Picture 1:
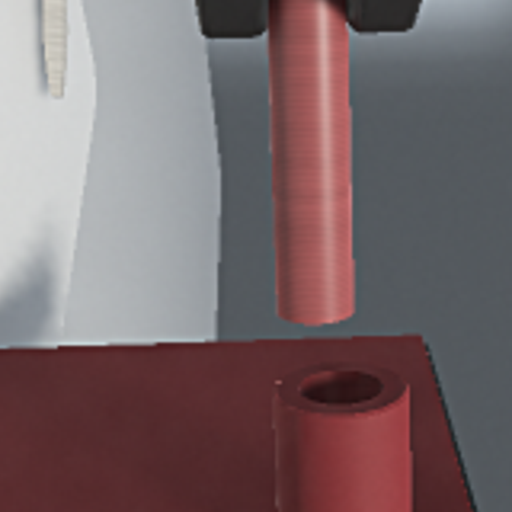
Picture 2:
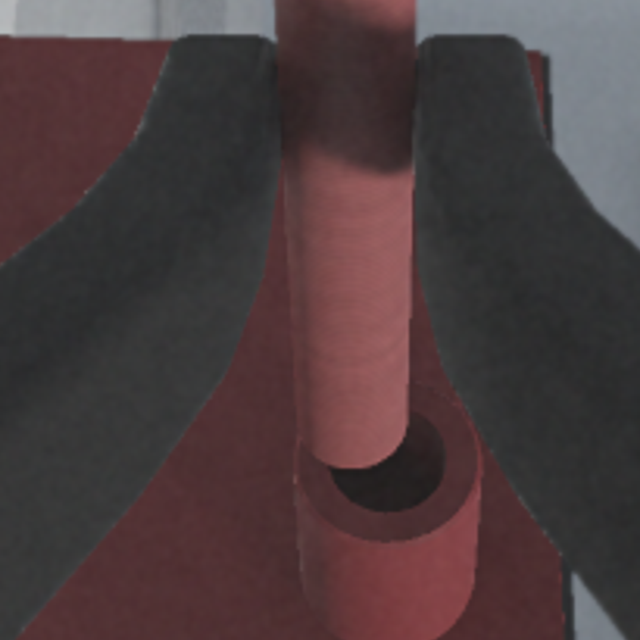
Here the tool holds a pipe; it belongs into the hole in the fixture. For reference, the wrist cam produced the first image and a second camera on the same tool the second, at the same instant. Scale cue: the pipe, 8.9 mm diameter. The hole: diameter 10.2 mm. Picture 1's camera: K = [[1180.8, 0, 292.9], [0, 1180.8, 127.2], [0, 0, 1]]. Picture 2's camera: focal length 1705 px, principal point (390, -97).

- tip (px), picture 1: (315, 310)
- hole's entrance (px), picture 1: (340, 386)
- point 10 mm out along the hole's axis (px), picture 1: (338, 306)
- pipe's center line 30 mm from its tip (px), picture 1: (308, 51)
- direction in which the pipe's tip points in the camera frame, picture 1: [0.03, 0.98, 0.18]
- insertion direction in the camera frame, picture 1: [0.04, 0.98, 0.18]
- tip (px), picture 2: (351, 418)
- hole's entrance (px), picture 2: (387, 457)
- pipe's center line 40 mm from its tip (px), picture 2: (346, 80)
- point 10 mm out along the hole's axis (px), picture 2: (387, 392)
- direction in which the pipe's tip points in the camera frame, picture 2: [-0.01, 0.75, 0.66]
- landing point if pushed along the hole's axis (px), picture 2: (353, 486)
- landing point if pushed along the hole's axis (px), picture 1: (318, 397)
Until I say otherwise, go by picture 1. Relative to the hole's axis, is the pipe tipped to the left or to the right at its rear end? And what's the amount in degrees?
right, 0.4°
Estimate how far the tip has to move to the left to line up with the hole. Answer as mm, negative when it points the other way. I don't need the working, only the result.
-2.7
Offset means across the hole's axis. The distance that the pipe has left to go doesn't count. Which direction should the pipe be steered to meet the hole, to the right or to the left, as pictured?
It should be steered to the right.
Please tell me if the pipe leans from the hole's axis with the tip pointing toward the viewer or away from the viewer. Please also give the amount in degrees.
toward, 0.1°
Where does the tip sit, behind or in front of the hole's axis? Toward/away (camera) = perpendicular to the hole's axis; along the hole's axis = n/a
in front
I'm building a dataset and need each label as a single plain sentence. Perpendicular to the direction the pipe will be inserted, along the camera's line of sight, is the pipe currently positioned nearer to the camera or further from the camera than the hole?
It is positioned nearer to the camera.
